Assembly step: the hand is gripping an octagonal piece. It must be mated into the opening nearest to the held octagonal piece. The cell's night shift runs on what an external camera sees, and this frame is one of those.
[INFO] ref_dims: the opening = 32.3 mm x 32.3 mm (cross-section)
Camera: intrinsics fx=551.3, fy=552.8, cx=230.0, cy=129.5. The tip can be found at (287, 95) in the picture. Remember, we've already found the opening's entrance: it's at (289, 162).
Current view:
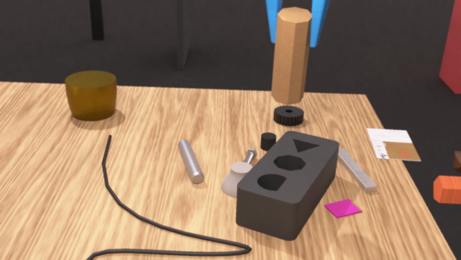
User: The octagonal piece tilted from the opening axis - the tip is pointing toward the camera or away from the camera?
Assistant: away

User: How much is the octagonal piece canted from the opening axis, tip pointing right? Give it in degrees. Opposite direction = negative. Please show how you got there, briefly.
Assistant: Tip at (287, 95)
50 mm back along its center line: (291, 51)
If it were straight, that would be at (291, 47)
The difference has a component of 0.7 px right
At about 1.06 px/mm, that's 0.7 / 1.06 = 0.7 mm
Its upper end leans asin(0.7 / 50) = 1° that way, so its tip points left
Answer: -1

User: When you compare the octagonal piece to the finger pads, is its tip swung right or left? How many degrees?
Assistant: left, 8°

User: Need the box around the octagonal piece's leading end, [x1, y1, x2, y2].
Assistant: [272, 87, 302, 104]

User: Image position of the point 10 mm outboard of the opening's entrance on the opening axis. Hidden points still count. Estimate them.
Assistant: (290, 154)

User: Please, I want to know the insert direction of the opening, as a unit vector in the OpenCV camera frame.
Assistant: [-0.03, 0.90, 0.44]

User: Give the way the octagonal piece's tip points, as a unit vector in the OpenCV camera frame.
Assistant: [-0.02, 0.79, 0.61]

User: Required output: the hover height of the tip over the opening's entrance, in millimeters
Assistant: 74.7 mm

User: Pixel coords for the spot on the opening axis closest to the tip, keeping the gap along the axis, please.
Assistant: (295, 96)

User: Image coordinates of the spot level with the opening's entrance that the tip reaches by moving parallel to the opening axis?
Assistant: (281, 161)
